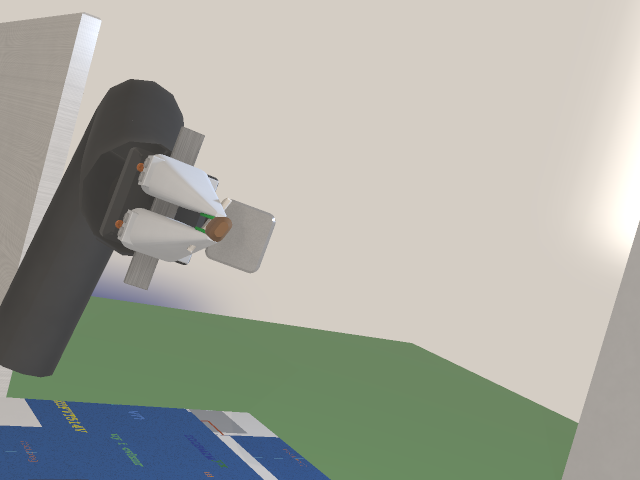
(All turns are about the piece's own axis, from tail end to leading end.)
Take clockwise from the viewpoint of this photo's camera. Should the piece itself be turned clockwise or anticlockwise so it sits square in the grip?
Anticlockwise
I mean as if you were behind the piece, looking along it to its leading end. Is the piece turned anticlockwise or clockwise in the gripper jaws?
Anticlockwise
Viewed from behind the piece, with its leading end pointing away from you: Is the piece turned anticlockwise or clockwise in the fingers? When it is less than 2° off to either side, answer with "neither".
Anticlockwise
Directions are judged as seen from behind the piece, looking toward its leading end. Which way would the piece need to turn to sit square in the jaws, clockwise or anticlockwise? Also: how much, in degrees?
Clockwise, 18°
